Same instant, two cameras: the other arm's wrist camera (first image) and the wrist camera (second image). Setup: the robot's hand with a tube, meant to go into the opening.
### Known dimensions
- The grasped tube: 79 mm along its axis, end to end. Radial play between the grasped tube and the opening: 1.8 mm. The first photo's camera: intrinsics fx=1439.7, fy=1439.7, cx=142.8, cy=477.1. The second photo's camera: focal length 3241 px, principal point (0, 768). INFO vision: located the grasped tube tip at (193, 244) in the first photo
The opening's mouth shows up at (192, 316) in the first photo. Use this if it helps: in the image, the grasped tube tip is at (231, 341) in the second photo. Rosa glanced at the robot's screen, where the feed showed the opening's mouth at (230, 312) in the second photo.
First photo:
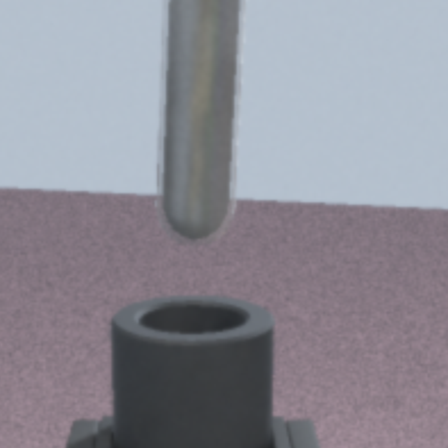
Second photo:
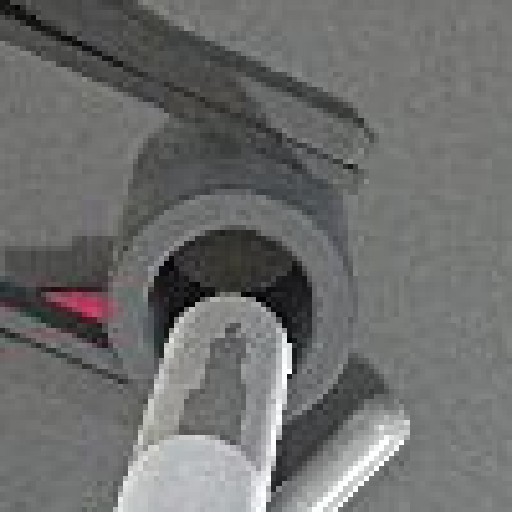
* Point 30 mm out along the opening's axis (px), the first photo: (192, 42)
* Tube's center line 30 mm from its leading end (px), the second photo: (203, 462)
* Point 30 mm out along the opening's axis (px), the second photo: (225, 414)
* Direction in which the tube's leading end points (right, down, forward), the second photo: [0.12, -0.37, 0.92]
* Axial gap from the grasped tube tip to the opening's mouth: 8 mm
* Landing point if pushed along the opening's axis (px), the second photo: (232, 316)
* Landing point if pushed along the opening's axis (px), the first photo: (193, 316)
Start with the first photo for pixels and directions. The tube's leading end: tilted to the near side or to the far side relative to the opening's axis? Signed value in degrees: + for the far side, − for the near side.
2
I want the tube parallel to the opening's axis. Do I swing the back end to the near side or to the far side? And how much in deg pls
Far side, 2 degrees
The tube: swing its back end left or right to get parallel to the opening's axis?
Left
